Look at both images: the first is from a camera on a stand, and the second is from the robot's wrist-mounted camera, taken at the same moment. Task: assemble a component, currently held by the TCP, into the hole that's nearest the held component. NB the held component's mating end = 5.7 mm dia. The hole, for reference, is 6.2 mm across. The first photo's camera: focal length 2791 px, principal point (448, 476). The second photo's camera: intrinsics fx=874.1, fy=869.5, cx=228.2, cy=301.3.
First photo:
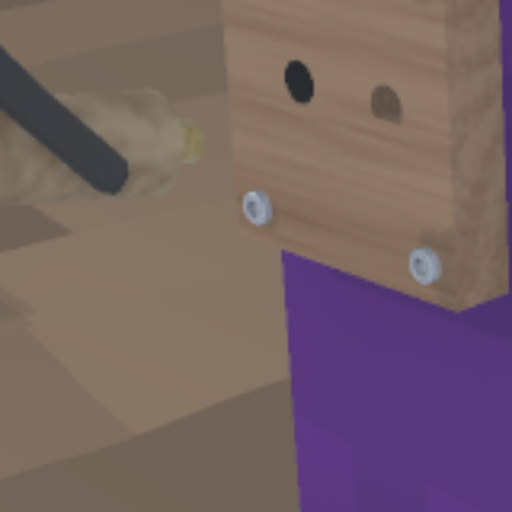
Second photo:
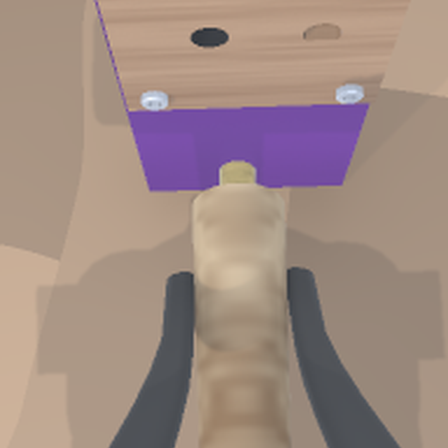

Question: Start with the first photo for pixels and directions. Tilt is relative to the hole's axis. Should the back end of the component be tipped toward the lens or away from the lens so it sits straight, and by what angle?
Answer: Away from the lens, 4°
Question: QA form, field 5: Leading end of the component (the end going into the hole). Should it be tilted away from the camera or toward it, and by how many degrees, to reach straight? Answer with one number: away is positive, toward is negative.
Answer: -4°
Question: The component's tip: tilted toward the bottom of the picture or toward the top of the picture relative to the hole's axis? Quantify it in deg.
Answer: down, 11 degrees
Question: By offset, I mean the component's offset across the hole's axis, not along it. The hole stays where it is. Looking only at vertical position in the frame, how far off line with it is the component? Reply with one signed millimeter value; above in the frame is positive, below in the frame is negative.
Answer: -3 mm
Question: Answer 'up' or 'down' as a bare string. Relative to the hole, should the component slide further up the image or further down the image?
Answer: up
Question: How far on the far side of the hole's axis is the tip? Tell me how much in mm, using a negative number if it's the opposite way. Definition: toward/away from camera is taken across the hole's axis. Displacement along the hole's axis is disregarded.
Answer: -3
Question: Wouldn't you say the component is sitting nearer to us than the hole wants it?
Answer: Yes
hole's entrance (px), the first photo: (299, 82)
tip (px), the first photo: (191, 141)
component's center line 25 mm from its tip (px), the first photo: (34, 150)
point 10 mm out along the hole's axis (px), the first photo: (242, 98)
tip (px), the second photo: (237, 170)
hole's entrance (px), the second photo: (209, 37)
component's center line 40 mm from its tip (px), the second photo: (244, 414)
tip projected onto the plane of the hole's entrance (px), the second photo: (232, 43)
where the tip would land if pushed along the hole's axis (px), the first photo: (317, 102)
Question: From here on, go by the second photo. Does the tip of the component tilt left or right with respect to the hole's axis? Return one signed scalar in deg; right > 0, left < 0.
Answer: +1
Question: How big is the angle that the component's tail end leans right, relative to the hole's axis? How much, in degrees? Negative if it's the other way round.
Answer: -1
